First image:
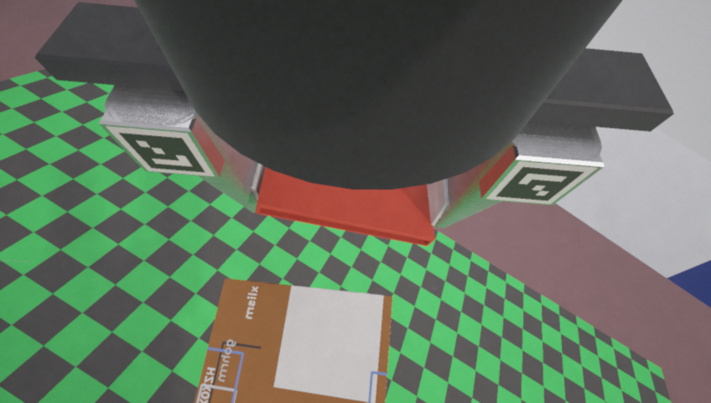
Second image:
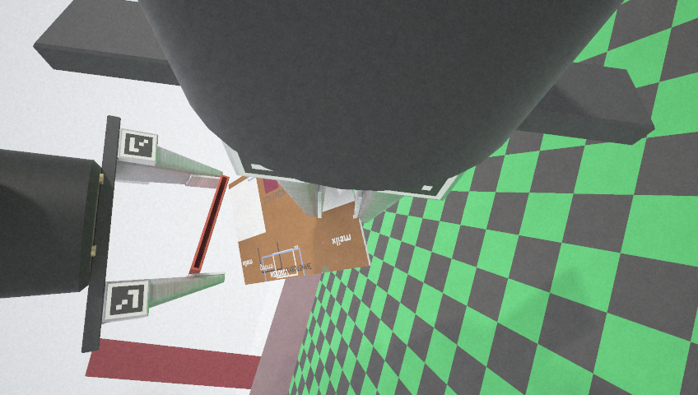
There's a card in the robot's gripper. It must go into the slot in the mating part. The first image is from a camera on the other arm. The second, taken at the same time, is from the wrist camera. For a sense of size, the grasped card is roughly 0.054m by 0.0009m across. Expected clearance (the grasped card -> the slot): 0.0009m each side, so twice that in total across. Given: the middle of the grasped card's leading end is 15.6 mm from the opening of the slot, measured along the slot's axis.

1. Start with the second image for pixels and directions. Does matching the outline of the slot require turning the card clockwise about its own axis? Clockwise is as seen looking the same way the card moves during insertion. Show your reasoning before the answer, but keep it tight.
Across its tip, its midline runs from [229, 187] to [245, 282]
Matched to the slot, that would run from [248, 191] to [223, 282]
So it's rolled about 25° counterclockwise
Answer: yes

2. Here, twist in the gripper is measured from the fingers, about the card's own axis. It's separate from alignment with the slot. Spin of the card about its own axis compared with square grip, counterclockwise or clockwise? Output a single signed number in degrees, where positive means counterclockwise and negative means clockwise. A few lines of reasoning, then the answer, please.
Across its tip, its midline runs from [229, 187] to [245, 282]
Square in the fingers, that would run from [248, 191] to [223, 282]
So it's rolled about 26° counterclockwise
Answer: 26

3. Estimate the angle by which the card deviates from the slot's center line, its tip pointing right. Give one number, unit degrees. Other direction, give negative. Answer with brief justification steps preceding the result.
Tip at [237, 233]
50 mm back along its center line: [292, 212]
If it were straight, that would be at [259, 200]
The difference has a component of 35.2 px right
At about 2.45 px/mm, that's 35.2 / 2.45 = 14.4 mm
Its tail end leans asin(14.4 / 50) = 17° that way, so its tip points left
Answer: -17

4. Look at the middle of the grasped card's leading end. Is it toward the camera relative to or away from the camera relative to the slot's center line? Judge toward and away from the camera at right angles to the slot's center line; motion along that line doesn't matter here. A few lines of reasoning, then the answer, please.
The second image: tip at [237, 233], slot at [211, 219]
The first image: tip at [305, 286], slot at [350, 227]
Let g be the gap along the axis, d the offset away from the second image's camera, and s the offset to the right in the second image
s ≈ 15.3 mm
In the second image it looks -3.5 mm out along the axis: 0.32 g + 0.94 d - 0.12 s = -3.5
In the first image it looks 18.6 mm out along the axis: 0.86 g + 0.24 d + 0.46 s = 18.6
Solving: g = 15.4 mm, d = -7.0 mm
Answer: toward
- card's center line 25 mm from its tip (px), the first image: [291, 377]
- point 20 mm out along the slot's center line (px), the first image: [348, 289]
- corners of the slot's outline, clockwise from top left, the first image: [260, 207], [430, 241], [426, 245], [259, 212]
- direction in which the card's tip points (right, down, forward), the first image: [0.11, -0.93, 0.34]
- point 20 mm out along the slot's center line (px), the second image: [216, 207]
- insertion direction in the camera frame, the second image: [-0.47, 0.36, 0.80]
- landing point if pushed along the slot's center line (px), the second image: [232, 240]
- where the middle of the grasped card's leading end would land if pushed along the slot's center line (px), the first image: [310, 242]
